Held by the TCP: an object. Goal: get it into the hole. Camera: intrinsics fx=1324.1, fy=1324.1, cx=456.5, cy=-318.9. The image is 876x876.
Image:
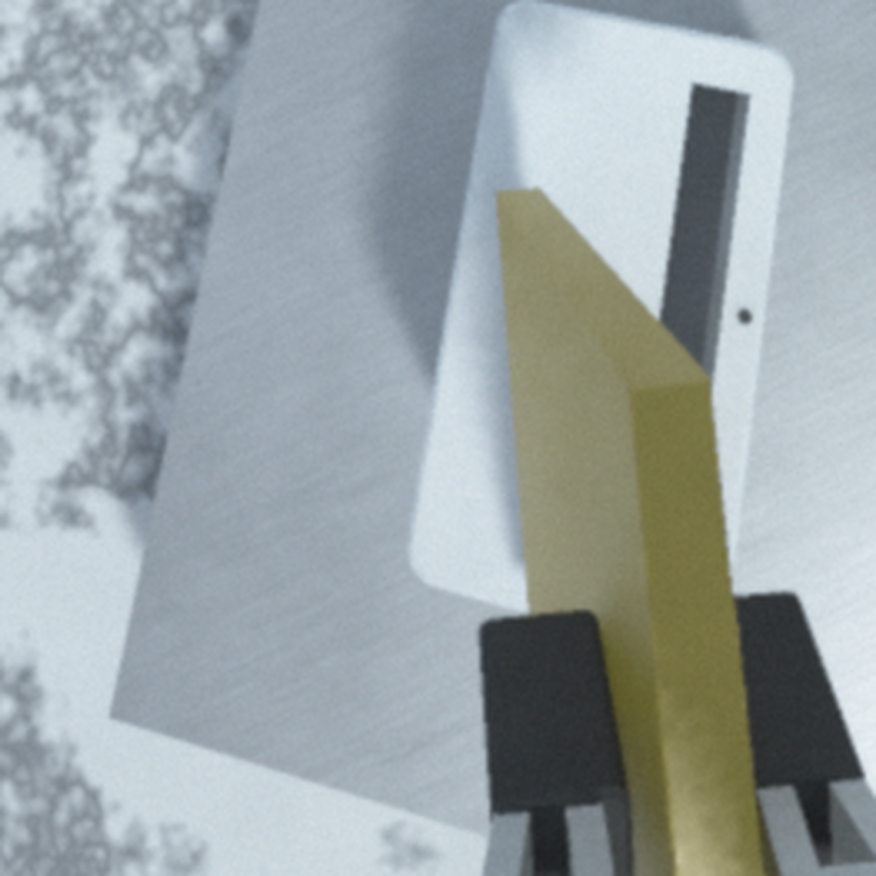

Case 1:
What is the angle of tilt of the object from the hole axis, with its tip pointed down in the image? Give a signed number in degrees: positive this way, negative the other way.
-2
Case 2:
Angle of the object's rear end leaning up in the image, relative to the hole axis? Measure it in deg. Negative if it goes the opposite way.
-2
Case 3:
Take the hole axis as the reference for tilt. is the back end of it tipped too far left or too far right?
right
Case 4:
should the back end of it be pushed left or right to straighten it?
left
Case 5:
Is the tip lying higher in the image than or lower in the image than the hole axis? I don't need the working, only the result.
Lower
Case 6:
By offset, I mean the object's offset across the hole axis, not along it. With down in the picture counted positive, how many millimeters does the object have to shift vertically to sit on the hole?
-11.3 mm
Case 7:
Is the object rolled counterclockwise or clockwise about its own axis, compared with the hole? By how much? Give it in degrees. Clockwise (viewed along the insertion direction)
15° counterclockwise
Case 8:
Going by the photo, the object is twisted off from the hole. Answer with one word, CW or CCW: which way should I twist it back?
CW
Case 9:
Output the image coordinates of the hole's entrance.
(692, 304)
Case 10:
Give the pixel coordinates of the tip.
(535, 414)
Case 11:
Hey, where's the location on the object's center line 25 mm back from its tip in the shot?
(568, 492)
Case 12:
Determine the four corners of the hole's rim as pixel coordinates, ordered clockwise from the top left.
(691, 81), (751, 93), (692, 545), (629, 528)
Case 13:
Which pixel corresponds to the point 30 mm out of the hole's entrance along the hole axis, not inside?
(696, 359)
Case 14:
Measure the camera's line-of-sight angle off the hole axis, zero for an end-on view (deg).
11
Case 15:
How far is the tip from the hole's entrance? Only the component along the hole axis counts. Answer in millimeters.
Hard to tell from nearly end-on: probably 0 to 16 mm. A side view would settle it.
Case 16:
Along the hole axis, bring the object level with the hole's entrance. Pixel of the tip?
(542, 393)
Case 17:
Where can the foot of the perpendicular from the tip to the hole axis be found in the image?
(693, 320)
